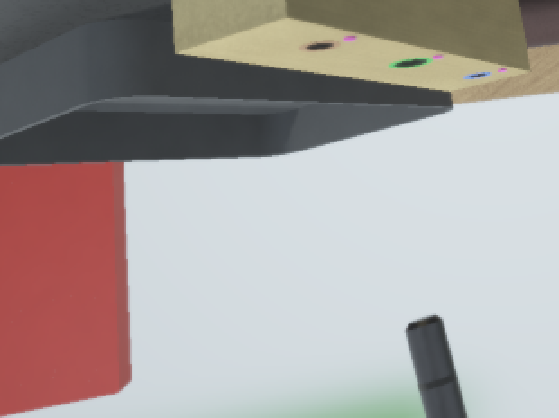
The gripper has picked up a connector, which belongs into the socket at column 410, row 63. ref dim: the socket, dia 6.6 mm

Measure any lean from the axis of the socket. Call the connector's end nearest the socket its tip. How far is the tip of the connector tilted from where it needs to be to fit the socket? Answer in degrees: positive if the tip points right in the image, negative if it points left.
-7°

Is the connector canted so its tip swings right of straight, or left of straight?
Left

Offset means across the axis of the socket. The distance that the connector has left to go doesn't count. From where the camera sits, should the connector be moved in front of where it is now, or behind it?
behind

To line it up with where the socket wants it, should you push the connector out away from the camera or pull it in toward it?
Push out

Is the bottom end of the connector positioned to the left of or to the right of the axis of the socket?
Left

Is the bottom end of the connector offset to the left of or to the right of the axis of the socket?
Left
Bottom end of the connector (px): (422, 318)
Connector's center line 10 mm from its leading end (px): (438, 383)
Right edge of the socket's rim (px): (427, 60)
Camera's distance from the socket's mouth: 16.0 cm
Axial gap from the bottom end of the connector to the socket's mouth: 45 mm
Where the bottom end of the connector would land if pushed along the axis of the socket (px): (388, 48)
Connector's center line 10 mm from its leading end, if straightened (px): (430, 385)
